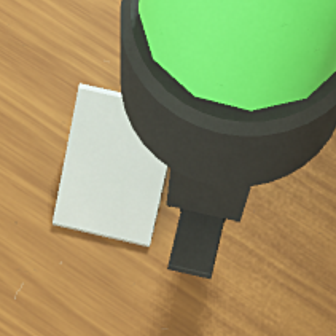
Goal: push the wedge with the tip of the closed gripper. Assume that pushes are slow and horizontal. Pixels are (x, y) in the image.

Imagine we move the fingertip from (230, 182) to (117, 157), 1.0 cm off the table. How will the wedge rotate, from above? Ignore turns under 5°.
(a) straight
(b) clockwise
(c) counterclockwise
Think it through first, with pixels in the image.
In the image, it goes mostly left.
The center of mass is at (119, 155).
The push's line passes through the center of mass.
Pushing left, through the center of mass, slides it with almost no turn.
Answer: a
